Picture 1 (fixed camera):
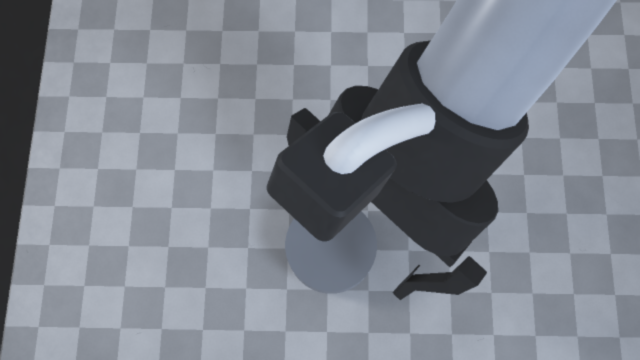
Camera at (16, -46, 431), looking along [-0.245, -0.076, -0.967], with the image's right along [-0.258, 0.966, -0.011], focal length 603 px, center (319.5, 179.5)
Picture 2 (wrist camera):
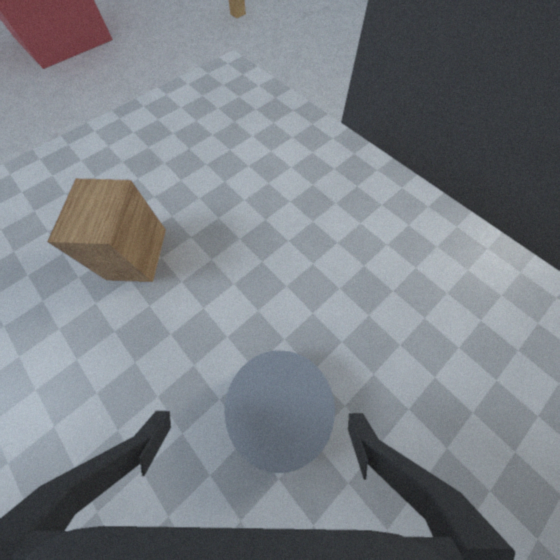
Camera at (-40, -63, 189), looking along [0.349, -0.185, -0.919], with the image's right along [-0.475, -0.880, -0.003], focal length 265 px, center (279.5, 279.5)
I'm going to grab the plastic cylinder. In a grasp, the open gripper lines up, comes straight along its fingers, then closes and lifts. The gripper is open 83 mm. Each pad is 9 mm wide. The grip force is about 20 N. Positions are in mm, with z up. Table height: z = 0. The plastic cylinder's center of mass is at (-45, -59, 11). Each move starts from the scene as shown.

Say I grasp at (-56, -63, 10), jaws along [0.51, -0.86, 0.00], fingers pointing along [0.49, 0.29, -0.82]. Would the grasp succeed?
Yes.

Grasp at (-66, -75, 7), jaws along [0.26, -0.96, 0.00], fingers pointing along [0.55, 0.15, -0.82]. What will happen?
It slips out as the fingers close.

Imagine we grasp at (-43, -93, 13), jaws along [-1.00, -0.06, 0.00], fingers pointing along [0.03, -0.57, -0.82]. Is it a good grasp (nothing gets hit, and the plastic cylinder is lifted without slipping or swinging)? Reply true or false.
false

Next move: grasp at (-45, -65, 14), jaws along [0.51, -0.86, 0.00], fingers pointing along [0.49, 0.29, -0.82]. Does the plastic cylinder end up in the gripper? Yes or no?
Yes
